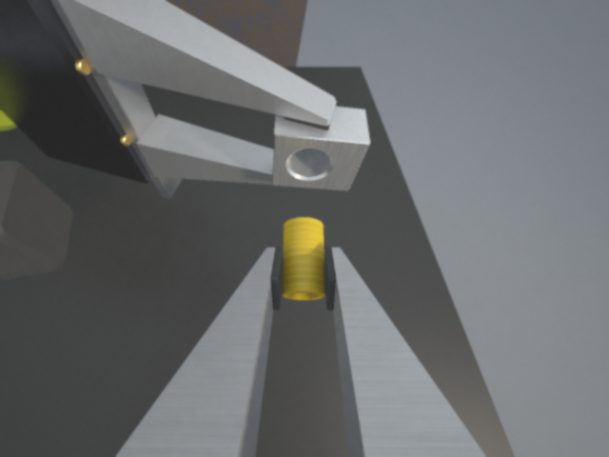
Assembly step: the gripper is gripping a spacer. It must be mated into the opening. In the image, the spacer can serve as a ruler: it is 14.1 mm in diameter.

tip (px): (303, 226)
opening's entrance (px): (309, 165)
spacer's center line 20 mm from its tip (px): (303, 281)
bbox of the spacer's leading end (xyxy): [284, 217, 322, 233]
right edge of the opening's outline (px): (330, 165)
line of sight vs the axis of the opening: 49°
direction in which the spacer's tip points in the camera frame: [0.00, -0.90, 0.43]
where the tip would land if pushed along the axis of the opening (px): (303, 174)
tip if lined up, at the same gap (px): (310, 219)

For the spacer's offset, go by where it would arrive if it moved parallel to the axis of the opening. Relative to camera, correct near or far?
Near

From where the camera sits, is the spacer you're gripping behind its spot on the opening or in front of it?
Behind

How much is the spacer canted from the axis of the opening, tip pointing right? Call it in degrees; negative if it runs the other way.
0

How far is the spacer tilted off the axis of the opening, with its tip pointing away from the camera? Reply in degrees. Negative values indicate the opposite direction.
-4

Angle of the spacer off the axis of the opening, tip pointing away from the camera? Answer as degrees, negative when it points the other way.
-4
